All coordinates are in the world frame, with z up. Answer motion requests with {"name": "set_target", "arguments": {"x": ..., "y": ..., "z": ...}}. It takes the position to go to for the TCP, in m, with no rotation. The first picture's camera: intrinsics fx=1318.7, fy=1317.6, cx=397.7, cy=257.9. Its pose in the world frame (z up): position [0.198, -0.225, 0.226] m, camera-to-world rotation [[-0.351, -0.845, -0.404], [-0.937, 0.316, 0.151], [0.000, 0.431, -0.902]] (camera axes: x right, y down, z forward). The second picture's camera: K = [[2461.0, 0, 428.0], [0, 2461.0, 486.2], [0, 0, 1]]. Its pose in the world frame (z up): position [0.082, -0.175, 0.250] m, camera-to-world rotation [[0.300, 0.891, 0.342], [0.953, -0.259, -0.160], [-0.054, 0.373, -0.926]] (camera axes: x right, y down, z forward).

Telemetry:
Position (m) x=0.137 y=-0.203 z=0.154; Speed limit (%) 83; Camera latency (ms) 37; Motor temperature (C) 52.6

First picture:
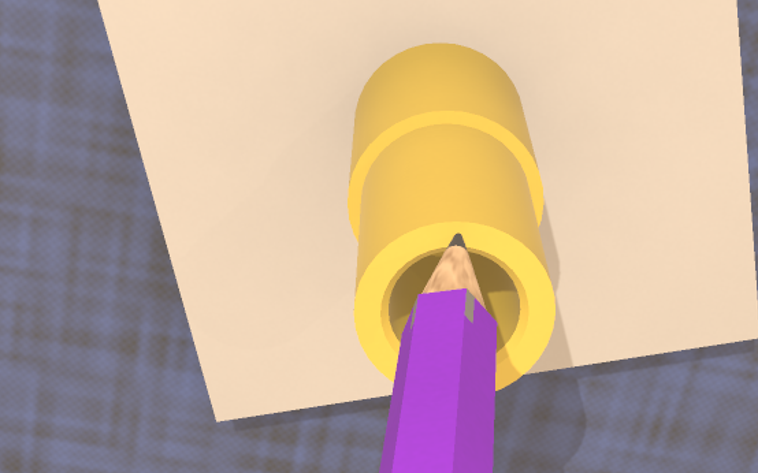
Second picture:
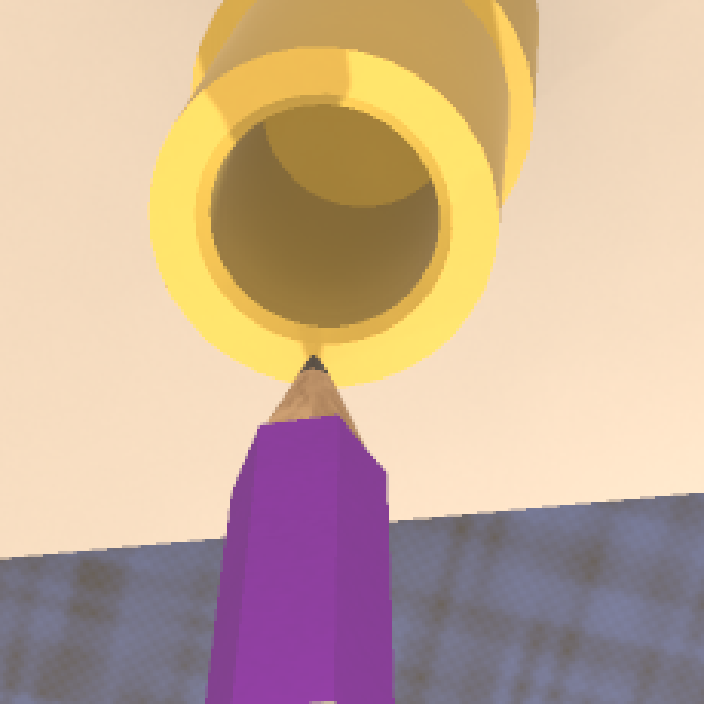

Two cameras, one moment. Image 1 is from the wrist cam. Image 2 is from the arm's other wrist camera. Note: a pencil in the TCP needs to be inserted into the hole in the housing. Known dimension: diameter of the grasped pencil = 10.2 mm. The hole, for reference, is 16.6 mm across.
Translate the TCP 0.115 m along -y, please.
{"name": "set_target", "arguments": {"x": 0.137, "y": -0.318, "z": 0.154}}
